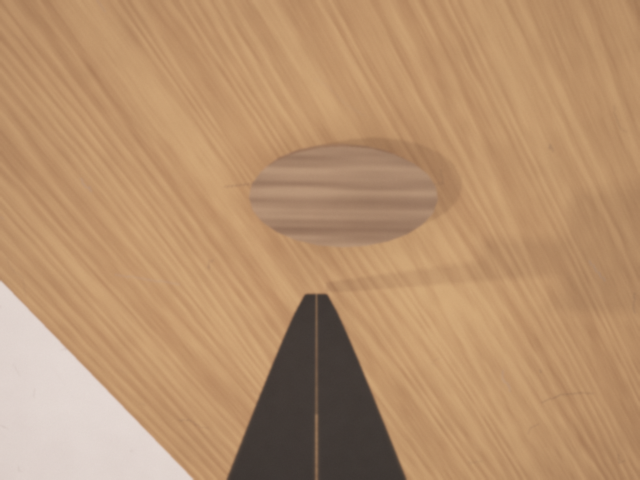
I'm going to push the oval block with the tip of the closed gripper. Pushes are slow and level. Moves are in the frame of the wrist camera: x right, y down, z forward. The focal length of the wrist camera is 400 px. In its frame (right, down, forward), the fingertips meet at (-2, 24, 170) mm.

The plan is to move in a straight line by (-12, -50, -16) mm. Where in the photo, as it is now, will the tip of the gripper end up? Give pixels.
(285, 174)

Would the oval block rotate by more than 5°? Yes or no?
Yes

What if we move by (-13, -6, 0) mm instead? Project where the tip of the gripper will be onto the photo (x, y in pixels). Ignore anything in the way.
(284, 282)
